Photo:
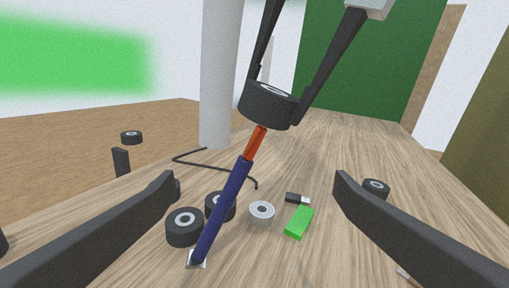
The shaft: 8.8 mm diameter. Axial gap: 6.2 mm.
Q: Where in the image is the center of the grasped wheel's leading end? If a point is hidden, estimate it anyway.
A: (263, 117)
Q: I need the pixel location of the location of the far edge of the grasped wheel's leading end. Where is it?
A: (266, 111)
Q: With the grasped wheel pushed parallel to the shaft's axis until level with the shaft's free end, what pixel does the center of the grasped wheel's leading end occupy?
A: (258, 126)
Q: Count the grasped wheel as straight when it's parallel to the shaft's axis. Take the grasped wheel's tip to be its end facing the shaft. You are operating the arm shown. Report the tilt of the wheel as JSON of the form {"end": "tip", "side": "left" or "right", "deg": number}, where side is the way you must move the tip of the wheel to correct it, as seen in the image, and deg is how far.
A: {"end": "tip", "side": "left", "deg": 3}
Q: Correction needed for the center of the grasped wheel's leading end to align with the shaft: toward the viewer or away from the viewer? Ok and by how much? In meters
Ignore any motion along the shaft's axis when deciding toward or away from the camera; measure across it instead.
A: Hard to tell from this view: somewhere between 0.0050 m toward and 0.0110 m away. I'd look again from closer, or from another side.
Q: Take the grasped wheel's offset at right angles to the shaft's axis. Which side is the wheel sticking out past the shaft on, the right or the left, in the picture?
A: left
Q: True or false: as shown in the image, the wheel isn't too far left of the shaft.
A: False
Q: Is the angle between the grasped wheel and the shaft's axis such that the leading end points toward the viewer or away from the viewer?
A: Away
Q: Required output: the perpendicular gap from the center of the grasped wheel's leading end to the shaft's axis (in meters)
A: 0.0065
